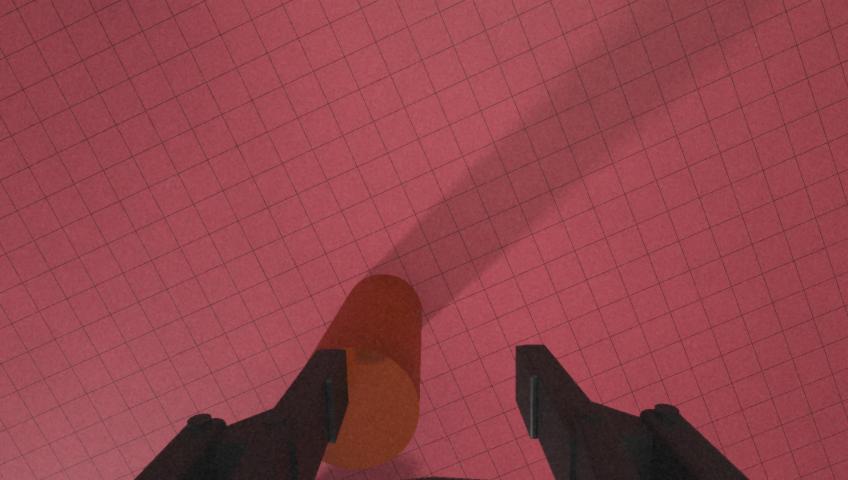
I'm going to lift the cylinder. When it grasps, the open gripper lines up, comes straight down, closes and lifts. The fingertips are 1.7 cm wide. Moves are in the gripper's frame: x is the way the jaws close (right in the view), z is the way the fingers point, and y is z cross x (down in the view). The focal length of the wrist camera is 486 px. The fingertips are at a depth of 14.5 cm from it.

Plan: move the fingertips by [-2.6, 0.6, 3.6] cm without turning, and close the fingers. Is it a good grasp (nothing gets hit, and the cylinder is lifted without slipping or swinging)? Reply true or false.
true

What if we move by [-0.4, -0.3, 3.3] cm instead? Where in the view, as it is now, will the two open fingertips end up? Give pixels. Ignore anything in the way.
[349, 332] and [486, 328]

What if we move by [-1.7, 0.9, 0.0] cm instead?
[294, 406] and [460, 402]

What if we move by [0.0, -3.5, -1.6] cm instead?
[331, 273] and [526, 268]

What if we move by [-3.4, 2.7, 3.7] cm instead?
[276, 405] and [407, 402]

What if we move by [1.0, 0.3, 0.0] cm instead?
[380, 384] and [548, 381]

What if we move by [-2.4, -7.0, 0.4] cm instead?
[255, 140] and [430, 135]

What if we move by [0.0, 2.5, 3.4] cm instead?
[365, 401] and [498, 398]

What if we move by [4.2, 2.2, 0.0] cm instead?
[487, 440] and [651, 437]
